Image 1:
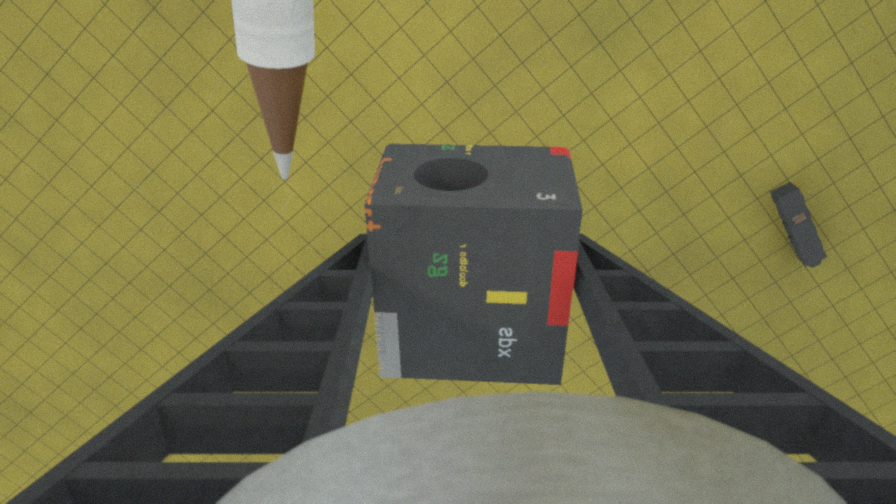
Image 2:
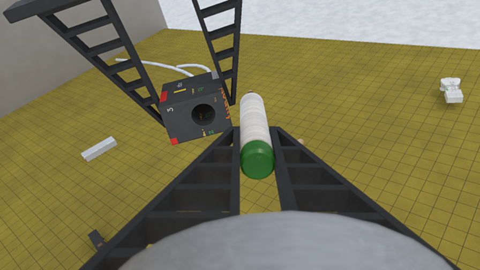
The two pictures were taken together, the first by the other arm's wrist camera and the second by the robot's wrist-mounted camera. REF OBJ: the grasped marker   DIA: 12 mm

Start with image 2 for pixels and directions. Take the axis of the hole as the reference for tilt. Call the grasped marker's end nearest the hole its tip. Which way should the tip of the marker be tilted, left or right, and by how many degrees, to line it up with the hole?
Left, 7 degrees
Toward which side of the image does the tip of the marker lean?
Right
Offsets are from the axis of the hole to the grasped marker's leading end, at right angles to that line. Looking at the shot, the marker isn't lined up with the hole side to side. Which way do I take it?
Left
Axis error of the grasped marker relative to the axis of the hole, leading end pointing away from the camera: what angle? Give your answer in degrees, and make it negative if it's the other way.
6
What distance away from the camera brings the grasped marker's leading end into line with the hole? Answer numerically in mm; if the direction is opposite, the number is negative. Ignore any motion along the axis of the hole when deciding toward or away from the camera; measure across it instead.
7.7
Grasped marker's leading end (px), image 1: (284, 177)
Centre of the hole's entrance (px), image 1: (451, 173)
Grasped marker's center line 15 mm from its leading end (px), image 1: (279, 102)
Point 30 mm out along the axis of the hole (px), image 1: (450, 12)
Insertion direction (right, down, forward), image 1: [0.01, 0.84, 0.55]
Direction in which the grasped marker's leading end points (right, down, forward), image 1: [-0.10, 0.77, 0.63]
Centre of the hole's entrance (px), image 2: (203, 114)
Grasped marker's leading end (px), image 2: (250, 90)
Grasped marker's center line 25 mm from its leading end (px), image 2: (251, 104)
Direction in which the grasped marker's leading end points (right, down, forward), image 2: [0.01, -0.40, 0.92]
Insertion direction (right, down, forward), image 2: [-0.13, -0.46, 0.88]
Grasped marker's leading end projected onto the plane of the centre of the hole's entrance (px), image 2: (249, 89)
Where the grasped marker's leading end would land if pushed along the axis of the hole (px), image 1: (286, 189)
